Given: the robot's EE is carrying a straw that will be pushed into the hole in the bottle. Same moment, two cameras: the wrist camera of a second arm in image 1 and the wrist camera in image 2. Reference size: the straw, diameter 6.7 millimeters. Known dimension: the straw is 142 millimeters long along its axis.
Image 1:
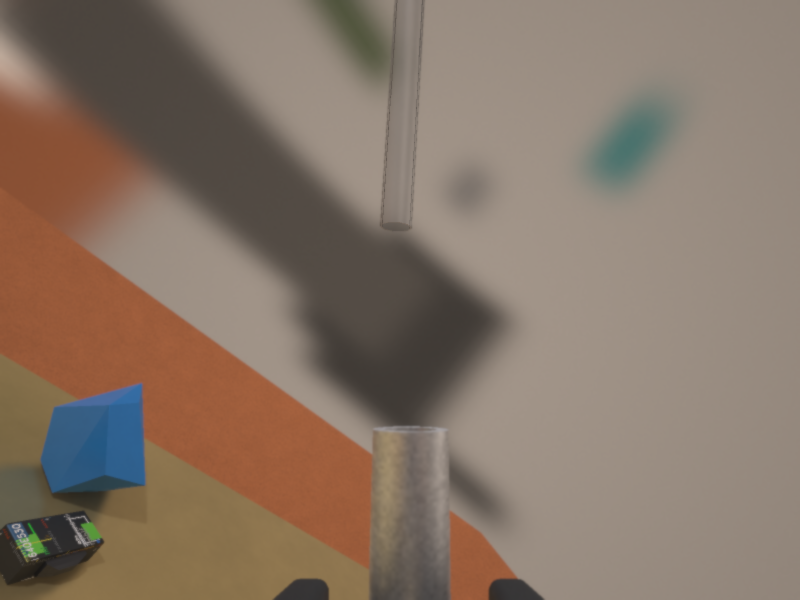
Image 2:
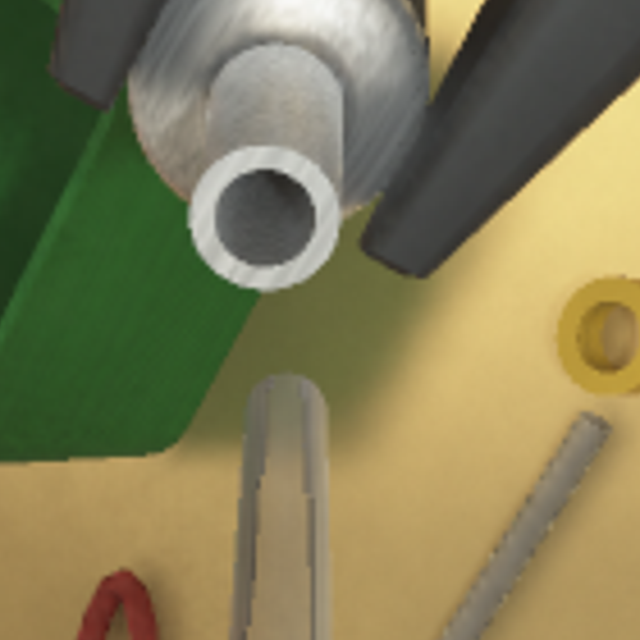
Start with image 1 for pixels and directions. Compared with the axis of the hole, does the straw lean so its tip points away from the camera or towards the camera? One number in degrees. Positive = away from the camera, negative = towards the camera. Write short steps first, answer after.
Tip at [395, 226]
30 mm back along its center line: [404, 91]
If it were straight, that would be at [397, 104]
The difference has a component of 13.6 px towards the camera
At about 3.43 px/mm, that's 13.6 / 3.43 = 4.0 mm
Its tail end leans asin(4.0 / 30) = 8° that way, so its tip points away from the camera
So: 8
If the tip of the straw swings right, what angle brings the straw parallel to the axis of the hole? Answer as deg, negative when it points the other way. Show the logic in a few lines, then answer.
Tip at [395, 226]
30 mm back along its center line: [404, 91]
If it were straight, that would be at [397, 104]
The difference has a component of 6.2 px right
At about 4.51 px/mm, that's 6.2 / 4.51 = 1.4 mm
Its tail end leans asin(1.4 / 30) = 3° that way, so its tip points left
So: 3
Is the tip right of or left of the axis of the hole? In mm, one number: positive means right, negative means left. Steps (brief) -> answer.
Tip at [395, 226], hole at [410, 429]
Gap along the axis ≈ 40.7 mm
Pushed straight in, it lands at [392, 429]
Its miss has a component of 18.3 px left
Scale that way ≈ 5.34 px/mm
Offset = 18.3 / 5.34 = 3.4 mm
So: -3.4
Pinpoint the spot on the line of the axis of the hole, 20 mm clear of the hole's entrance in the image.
[411, 324]
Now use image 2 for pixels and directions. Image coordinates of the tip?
[285, 412]
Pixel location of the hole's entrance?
[264, 218]
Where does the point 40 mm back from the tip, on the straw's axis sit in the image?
[281, 583]
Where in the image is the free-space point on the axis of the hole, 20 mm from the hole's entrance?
[256, 300]
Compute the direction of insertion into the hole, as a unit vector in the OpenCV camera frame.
[0.06, -0.55, 0.83]
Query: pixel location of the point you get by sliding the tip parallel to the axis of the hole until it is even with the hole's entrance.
[298, 231]
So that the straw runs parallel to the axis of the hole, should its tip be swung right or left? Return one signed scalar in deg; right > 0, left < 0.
1
